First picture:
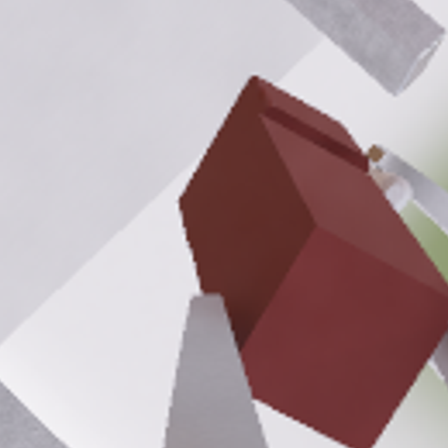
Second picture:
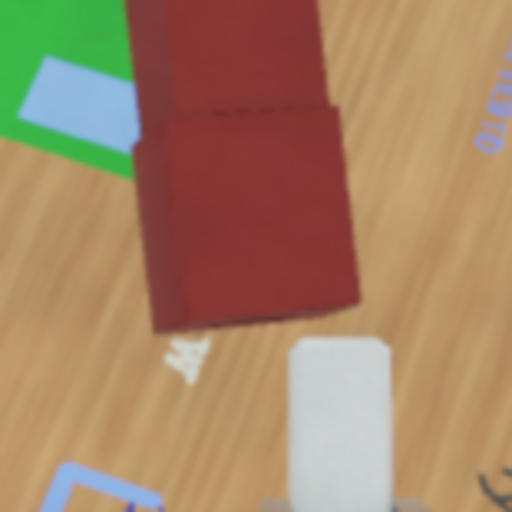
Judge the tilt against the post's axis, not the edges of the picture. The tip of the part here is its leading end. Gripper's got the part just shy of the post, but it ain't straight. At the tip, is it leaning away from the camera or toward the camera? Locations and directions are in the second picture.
Away

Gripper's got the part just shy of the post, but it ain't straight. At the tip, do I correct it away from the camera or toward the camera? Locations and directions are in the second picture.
Toward

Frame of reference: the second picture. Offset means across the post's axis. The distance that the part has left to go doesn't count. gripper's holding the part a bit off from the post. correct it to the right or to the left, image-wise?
to the right

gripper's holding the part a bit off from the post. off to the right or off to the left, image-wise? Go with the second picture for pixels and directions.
to the left

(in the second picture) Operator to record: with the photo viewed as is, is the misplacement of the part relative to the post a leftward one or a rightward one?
Leftward

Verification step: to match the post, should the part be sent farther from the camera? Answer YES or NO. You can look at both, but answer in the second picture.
NO

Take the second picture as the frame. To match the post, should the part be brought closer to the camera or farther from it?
Closer

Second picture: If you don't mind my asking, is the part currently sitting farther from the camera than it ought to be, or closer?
farther

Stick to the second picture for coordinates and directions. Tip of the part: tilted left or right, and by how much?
Right by 6°

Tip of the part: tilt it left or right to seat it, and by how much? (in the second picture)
Left by 6°
